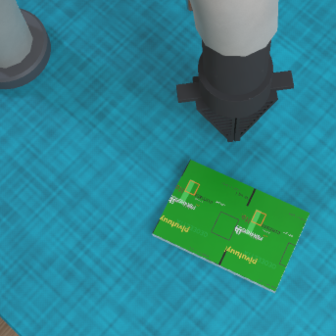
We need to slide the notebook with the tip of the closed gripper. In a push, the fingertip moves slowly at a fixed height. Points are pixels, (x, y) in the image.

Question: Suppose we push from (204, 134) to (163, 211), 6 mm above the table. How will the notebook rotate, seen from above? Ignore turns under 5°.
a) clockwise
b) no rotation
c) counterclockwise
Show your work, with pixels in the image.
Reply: In the image, it goes mostly down.
The center of mass is at (231, 224).
The push's line passes left of the center of mass.
Pushing down, left of the center of mass, turns it counterclockwise.
Answer: c
